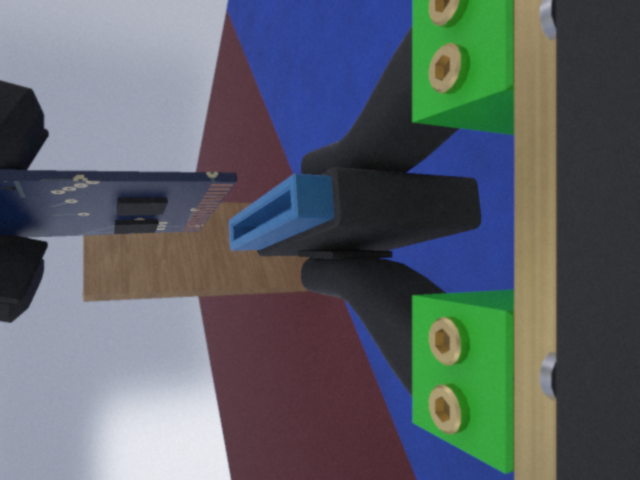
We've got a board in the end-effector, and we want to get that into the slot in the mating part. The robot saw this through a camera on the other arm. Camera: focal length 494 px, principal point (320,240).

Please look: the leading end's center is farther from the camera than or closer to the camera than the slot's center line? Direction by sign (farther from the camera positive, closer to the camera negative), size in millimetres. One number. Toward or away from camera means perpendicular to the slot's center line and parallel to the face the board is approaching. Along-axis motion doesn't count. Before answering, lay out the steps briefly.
Leading end at (215,206), slot at (255,218)
Gap along the axis ≈ 8.0 mm
Pushed straight in, it lands at (255,207)
Its miss has a component of 1.0 px farther from the camera
Scale that way ≈ 1.62 px/mm
Offset = 1.0 / 1.62 = 0.6 mm
=> 0.6
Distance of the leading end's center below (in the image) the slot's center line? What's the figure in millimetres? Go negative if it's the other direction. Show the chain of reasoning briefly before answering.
Leading end at (215,206), slot at (255,218)
Gap along the axis ≈ 8.0 mm
Pushed straight in, it lands at (255,207)
Its miss has a component of 10.8 px up in the image
Scale that way ≈ 5.03 px/mm
Offset = 10.8 / 5.03 = 2.1 mm
=> -2.1
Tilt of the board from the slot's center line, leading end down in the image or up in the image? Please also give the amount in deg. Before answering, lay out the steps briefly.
Leading end at (215,206)
30 mm back along its center line: (36,209)
If it were straight, that would be at (36,200)
The difference has a component of 8.5 px down in the image
At about 6.02 px/mm, that's 8.5 / 6.02 = 1.4 mm
Its tail end leans asin(1.4 / 30) = 3° that way, so its leading end points up in the image
=> Up, 3°
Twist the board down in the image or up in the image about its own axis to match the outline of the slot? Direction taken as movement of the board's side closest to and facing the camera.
Down
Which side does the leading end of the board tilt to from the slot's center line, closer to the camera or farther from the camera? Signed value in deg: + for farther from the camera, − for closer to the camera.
-1
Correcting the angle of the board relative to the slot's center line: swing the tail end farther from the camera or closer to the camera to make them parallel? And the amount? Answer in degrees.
Closer, 1°
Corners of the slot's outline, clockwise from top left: (231,226), (289,188), (290,207), (231,240)
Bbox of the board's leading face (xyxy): [199, 172, 237, 231]
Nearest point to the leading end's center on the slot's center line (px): (215,217)
